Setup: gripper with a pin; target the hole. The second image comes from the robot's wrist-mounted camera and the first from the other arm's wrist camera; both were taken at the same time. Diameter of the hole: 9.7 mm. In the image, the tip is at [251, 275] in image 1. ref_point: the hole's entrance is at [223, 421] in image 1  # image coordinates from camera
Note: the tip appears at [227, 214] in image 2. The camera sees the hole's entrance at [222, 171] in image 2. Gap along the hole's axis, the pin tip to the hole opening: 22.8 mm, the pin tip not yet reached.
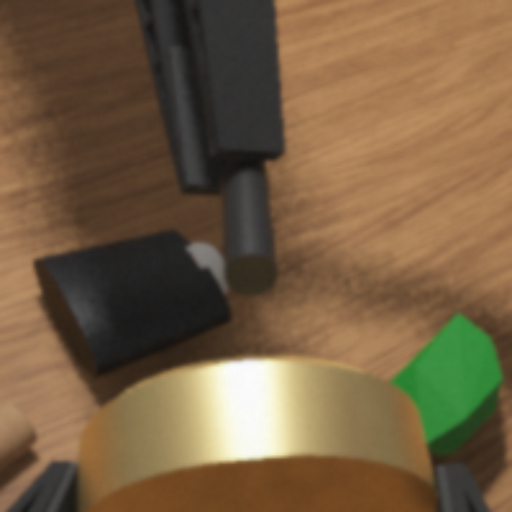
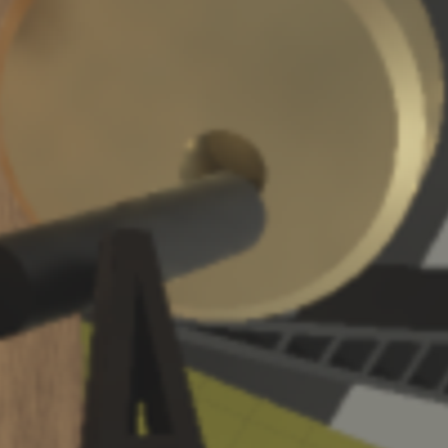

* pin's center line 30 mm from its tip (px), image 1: [244, 173]
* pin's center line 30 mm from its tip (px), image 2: [49, 272]
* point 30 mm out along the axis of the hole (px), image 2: [137, 268]
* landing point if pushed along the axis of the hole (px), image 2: [282, 144]
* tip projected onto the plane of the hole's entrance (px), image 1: [265, 402]
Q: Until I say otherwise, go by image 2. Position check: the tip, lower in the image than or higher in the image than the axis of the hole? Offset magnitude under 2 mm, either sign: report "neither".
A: higher
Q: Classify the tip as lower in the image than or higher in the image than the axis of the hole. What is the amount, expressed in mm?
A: higher, 3.7 mm
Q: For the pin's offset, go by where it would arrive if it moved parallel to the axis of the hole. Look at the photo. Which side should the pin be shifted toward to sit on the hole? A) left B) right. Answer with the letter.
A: A
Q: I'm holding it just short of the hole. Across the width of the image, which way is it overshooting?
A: To the right.
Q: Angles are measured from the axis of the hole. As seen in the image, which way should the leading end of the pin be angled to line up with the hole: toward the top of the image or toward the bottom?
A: top
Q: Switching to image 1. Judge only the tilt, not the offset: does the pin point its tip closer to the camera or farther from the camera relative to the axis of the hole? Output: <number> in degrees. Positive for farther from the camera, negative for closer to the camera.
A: -16
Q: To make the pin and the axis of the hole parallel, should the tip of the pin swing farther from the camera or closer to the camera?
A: farther
